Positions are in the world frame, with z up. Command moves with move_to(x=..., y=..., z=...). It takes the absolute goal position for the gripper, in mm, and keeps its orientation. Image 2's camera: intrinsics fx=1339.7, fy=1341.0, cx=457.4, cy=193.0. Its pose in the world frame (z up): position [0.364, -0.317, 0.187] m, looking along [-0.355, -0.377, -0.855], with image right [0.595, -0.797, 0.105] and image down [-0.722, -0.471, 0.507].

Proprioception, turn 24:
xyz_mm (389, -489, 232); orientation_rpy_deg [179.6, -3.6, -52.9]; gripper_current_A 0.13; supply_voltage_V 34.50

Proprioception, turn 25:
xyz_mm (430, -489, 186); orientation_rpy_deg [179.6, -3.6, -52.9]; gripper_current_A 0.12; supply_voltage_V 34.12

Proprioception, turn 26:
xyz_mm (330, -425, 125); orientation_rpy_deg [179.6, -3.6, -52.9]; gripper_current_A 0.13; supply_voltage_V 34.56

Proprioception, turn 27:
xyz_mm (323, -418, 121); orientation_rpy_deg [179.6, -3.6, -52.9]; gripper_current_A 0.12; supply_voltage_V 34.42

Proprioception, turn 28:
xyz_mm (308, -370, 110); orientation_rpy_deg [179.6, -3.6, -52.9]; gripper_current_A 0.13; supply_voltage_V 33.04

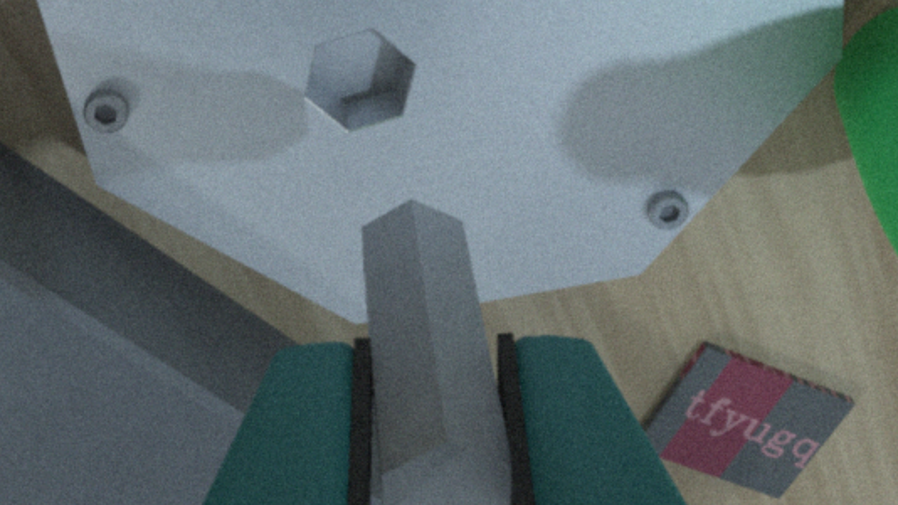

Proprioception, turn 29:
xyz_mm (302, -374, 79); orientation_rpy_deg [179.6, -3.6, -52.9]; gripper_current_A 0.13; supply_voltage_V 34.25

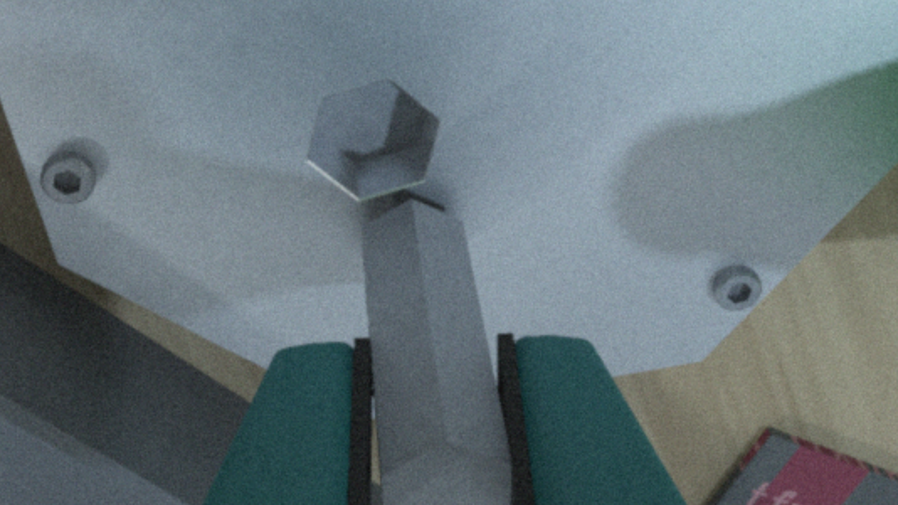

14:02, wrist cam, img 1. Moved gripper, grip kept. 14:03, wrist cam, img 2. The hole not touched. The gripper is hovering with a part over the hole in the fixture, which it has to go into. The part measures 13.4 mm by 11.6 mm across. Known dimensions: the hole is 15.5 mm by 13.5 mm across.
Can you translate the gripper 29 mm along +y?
move_to(x=302, y=-345, z=79)

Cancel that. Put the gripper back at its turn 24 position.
move_to(x=389, y=-489, z=232)
